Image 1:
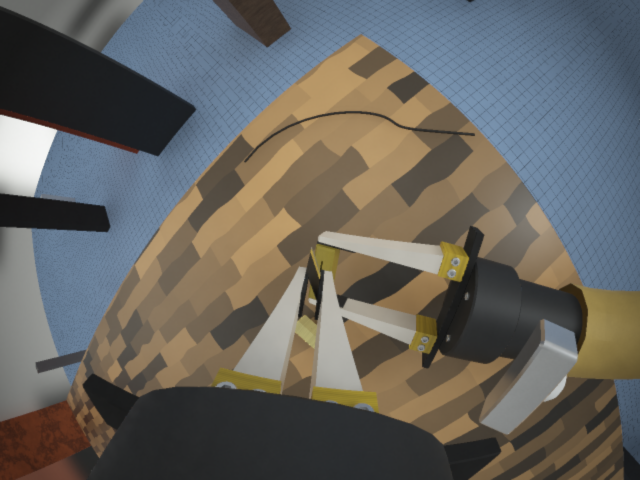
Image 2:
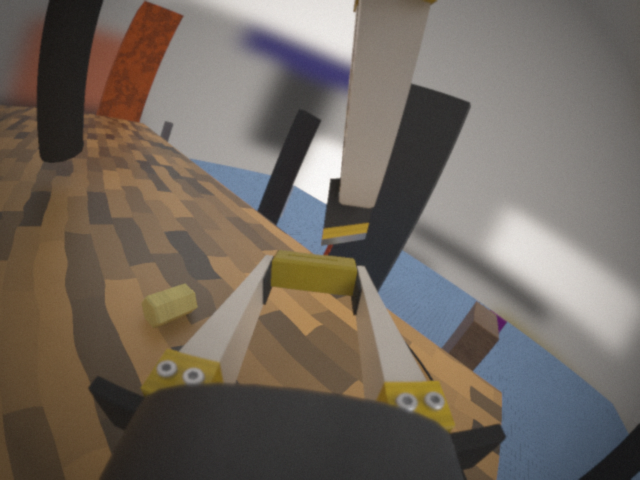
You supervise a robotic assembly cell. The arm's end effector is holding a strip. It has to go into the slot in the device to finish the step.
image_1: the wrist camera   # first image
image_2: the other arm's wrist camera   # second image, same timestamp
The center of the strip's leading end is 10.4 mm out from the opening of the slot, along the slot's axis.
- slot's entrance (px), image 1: (319, 277)
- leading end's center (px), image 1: (317, 264)
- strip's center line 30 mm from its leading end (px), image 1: (314, 286)
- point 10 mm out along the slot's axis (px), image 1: (314, 283)
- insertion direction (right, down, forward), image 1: [0.36, -0.28, 0.89]
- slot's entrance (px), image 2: (312, 257)
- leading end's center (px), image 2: (343, 242)
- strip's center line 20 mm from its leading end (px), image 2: (350, 207)
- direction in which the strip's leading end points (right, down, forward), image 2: [-0.10, 0.79, 0.61]
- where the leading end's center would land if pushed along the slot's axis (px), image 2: (340, 261)
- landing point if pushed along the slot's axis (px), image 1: (322, 259)
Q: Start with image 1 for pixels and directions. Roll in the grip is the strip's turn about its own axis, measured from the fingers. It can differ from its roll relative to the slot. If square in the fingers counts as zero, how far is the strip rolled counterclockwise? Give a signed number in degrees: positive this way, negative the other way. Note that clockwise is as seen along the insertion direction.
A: 25
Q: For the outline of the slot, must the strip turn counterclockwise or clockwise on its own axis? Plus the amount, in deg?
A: clockwise, 25 deg
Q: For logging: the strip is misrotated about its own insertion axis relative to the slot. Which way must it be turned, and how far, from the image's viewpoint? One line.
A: clockwise 25 degrees
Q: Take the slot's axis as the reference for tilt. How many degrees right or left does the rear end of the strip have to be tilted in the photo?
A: 18° left.
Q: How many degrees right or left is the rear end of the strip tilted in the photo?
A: 18° right.
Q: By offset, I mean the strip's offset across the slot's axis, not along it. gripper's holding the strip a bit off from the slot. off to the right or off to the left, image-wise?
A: to the right
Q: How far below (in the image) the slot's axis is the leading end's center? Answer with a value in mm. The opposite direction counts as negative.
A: -14.2
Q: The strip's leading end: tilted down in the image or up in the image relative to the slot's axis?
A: up
